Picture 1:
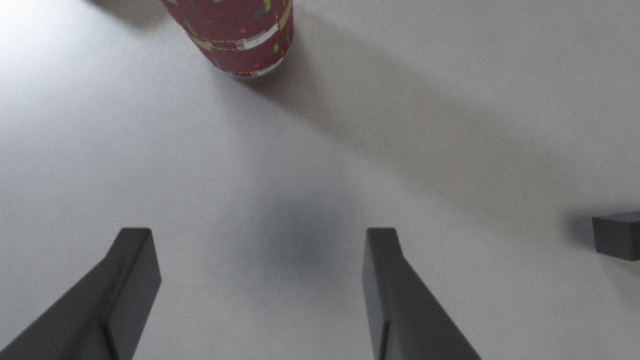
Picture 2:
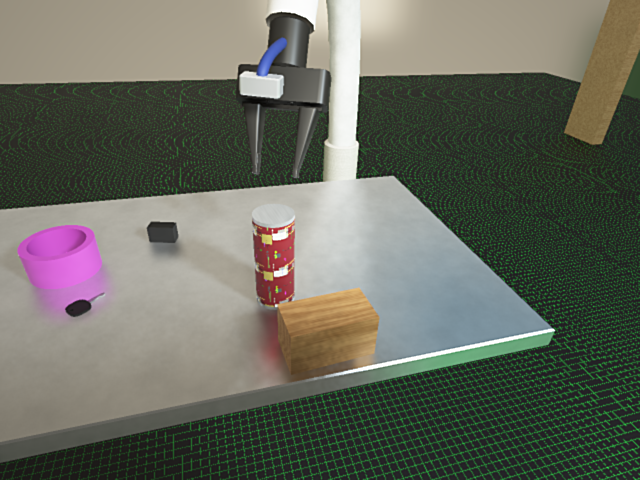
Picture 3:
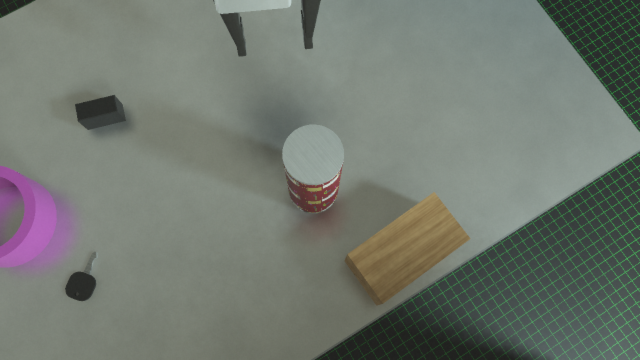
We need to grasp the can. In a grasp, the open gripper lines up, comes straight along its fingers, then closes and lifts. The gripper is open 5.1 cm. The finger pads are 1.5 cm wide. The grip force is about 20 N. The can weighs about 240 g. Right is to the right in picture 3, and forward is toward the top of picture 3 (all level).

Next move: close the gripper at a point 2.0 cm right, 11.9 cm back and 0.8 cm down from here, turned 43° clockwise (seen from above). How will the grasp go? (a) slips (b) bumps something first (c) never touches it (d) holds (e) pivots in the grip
a
